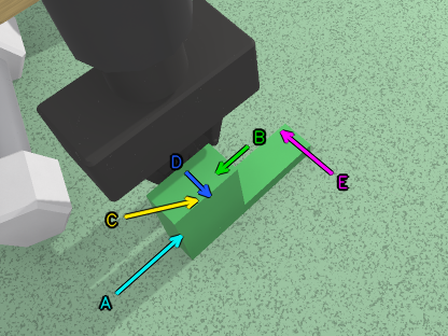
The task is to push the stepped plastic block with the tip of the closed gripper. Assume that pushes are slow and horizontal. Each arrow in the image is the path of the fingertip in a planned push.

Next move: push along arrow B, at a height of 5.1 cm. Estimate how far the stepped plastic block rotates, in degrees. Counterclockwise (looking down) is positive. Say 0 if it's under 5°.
0
